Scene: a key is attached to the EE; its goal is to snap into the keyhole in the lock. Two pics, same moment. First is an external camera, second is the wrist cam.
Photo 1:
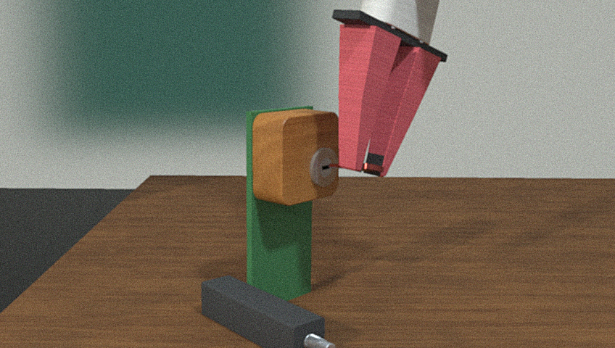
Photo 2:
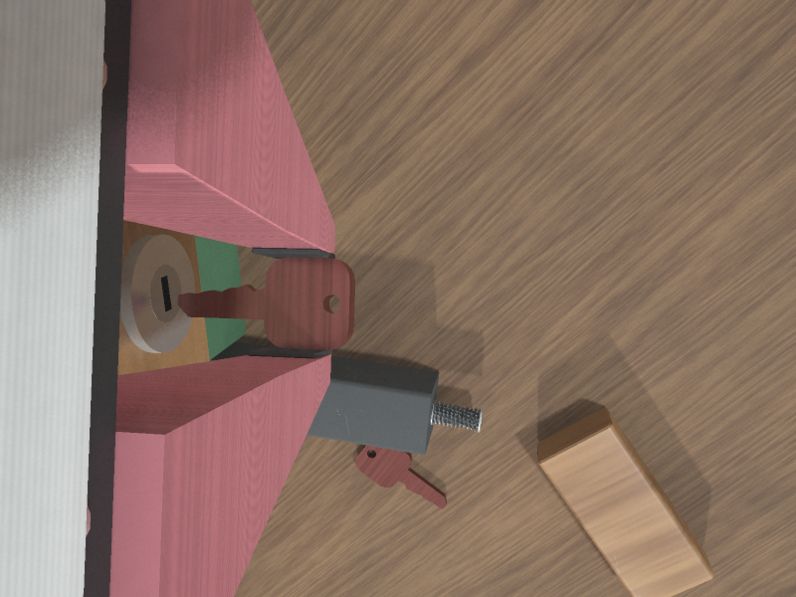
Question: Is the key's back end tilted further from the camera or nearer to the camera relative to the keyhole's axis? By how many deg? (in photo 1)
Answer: Nearer, 1 degree
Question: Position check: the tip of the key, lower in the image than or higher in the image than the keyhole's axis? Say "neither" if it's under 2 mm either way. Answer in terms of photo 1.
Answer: neither
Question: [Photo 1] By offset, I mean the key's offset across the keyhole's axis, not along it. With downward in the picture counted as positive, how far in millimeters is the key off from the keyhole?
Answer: -2 mm
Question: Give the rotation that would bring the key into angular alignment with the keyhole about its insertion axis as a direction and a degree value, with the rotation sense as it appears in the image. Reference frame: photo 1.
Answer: anticlockwise 16 deg
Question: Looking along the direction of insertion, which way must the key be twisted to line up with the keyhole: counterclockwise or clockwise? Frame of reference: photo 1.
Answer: counterclockwise
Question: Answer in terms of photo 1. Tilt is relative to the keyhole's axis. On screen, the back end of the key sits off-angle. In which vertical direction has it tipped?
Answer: Up
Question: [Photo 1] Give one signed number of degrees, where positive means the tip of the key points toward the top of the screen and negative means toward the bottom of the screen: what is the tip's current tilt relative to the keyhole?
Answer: -5
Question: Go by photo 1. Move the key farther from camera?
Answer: Yes
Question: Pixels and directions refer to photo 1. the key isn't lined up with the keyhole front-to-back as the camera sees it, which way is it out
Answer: forward, toward the camera
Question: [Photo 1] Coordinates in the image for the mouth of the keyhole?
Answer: [325, 167]
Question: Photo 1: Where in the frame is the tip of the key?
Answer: [329, 165]
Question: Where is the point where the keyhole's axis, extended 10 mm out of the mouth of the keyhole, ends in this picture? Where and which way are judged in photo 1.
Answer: [336, 169]
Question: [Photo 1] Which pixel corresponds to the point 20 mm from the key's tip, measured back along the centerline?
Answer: [351, 166]
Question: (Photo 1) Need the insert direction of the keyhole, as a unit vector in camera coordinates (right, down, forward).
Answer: [-0.75, -0.13, 0.65]
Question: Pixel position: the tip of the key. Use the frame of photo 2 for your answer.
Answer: [180, 299]
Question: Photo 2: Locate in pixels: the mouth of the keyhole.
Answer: [166, 293]
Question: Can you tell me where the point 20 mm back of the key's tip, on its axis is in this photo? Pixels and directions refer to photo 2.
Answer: [258, 302]
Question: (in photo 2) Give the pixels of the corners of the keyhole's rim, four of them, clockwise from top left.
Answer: [160, 277], [167, 275], [171, 308], [165, 312]
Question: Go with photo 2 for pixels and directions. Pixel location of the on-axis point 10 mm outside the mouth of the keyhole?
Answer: [205, 293]
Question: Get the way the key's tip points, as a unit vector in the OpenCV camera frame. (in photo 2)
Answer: [-0.96, -0.02, 0.27]
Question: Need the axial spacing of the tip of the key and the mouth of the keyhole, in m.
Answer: 0.005 m
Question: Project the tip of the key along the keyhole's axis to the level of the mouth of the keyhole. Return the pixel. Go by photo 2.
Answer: [162, 299]
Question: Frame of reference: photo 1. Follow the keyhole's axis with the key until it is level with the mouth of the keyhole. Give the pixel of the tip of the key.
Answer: [324, 165]
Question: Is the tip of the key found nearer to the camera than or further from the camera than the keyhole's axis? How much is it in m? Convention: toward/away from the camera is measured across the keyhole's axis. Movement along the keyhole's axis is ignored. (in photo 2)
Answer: Nearer, 0.002 m
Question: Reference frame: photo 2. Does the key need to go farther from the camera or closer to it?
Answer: Farther from the camera, by 2 mm.
